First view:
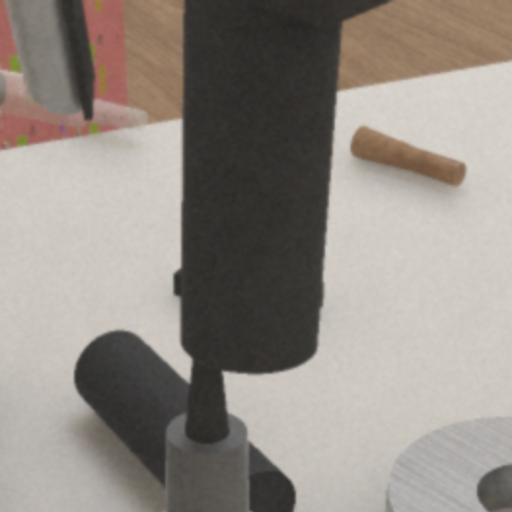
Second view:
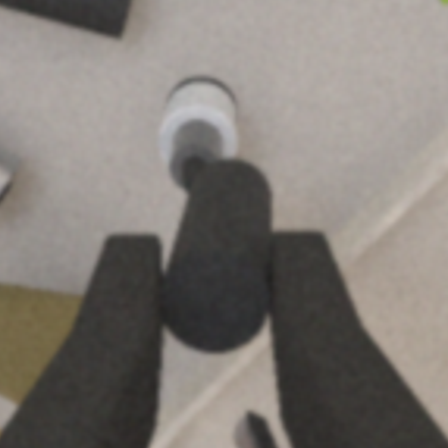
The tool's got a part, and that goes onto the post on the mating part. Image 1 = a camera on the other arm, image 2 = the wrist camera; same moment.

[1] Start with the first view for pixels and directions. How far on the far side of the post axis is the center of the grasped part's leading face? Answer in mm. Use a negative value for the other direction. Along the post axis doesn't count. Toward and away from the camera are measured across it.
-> -5.3

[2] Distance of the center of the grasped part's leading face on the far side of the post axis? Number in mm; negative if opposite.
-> -5.3

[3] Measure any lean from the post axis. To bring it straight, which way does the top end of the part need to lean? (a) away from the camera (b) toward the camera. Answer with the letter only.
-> b

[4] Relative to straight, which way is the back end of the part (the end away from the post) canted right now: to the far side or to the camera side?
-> Far side

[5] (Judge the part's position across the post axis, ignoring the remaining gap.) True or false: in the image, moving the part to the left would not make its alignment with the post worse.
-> True

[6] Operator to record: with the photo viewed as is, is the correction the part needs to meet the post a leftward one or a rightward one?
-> Leftward
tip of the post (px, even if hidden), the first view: (206, 353)
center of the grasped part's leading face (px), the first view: (248, 345)
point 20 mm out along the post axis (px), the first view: (206, 187)
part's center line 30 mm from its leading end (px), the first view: (261, 61)
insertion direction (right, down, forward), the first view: [-0.02, 0.77, 0.64]
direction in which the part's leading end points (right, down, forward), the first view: [-0.04, 0.82, 0.57]
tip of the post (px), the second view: (192, 187)
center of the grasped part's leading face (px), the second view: (230, 198)
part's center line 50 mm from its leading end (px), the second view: (214, 301)
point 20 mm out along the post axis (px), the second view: (187, 228)
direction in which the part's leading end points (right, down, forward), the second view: [0.04, -0.30, 0.95]
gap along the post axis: 4.2 mm
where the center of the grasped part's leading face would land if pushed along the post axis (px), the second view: (230, 190)
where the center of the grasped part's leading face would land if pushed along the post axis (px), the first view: (248, 378)
